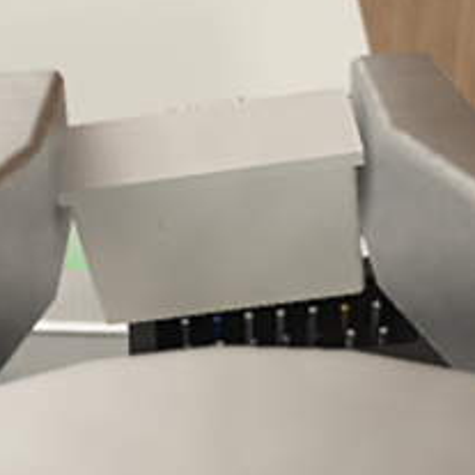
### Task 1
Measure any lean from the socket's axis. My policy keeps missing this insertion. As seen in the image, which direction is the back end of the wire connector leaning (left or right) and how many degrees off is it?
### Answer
Left, 6 degrees
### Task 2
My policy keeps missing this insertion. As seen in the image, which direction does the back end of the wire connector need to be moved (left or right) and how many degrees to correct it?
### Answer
Right, 6 degrees
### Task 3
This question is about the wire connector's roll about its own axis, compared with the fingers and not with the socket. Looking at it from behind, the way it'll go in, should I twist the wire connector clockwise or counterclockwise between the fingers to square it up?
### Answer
clockwise
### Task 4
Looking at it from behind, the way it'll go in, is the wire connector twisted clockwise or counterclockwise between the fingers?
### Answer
counterclockwise
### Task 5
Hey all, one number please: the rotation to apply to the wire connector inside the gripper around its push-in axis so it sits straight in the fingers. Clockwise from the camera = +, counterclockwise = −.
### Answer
2°
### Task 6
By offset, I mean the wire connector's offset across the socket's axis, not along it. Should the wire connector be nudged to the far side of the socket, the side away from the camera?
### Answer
No
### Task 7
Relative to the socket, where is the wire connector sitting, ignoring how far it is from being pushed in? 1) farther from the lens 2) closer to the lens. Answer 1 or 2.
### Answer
1
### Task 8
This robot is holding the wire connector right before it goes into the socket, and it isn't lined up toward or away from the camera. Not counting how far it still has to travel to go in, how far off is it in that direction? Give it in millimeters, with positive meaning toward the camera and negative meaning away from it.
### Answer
-1 mm
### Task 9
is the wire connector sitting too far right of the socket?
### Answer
no
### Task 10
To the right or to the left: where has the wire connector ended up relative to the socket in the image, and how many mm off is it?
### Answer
To the left, 7 mm
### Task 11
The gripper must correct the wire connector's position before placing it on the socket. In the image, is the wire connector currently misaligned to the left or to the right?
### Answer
To the left
